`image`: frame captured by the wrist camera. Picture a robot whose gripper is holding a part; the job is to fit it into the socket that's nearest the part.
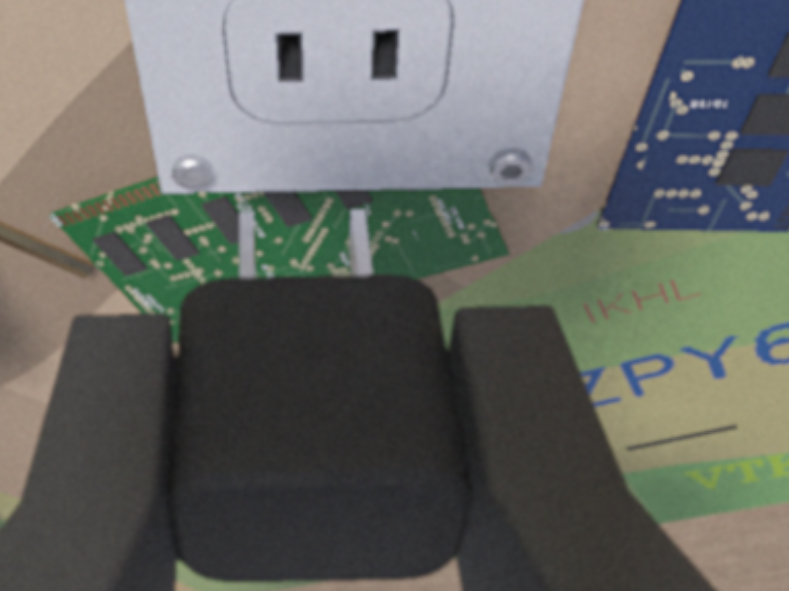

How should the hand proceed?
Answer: Swing the part's back end 3° left and 5° farther from the camera, pivoting on its leading end. Turn it 2° counterclockwise, as seen from its back end. Move the part 4.5 mm right and 1.2 mm closer to the camera. Then push it straight in.
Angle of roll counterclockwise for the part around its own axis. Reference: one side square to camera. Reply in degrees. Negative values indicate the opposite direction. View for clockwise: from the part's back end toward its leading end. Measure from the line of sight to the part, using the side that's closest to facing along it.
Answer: -3
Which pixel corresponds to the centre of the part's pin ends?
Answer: (301, 229)
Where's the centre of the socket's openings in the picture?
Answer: (337, 56)
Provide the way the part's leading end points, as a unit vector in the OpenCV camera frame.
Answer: [0.00, -0.73, 0.69]
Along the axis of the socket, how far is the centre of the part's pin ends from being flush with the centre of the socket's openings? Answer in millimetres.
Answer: 29.9 mm
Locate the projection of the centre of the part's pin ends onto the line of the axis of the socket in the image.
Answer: (340, 222)
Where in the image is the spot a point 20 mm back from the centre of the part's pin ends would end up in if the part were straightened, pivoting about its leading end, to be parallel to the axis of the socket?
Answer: (300, 371)
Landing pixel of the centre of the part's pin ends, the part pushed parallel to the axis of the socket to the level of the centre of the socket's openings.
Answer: (304, 64)
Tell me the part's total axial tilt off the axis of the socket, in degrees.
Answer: 5
